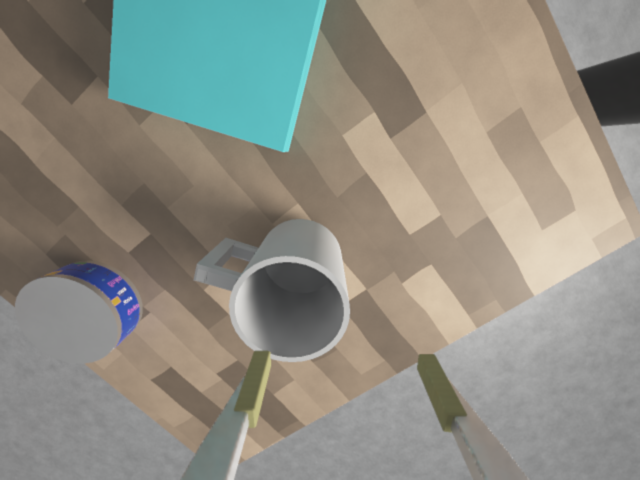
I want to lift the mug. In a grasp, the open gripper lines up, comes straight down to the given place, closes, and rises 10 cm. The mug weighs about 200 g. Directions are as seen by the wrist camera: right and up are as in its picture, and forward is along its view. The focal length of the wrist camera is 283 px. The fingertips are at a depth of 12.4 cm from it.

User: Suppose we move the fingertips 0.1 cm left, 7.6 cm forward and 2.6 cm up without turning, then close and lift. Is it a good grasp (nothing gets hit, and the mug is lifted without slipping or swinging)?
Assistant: Yes.

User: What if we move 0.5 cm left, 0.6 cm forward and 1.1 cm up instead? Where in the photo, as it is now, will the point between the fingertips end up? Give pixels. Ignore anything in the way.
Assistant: (330, 331)

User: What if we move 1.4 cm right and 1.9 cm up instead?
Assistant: (376, 317)

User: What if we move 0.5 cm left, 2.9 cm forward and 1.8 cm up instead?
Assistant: (330, 303)

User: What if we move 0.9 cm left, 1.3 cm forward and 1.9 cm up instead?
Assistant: (323, 309)
